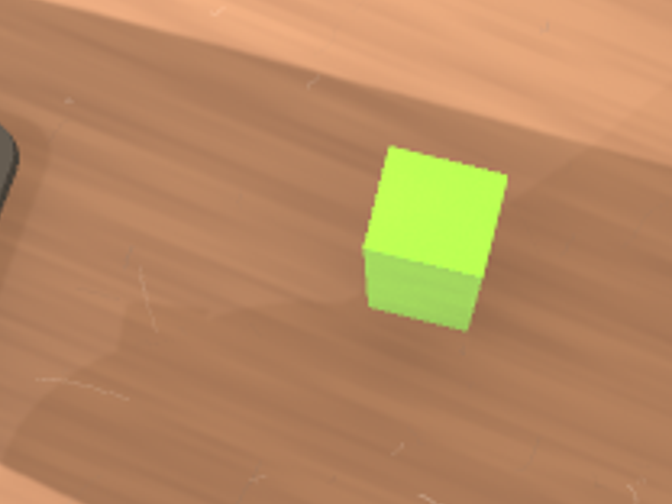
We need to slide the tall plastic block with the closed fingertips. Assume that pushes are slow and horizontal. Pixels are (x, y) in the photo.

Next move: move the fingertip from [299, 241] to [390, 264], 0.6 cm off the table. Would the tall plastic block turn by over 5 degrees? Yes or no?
No
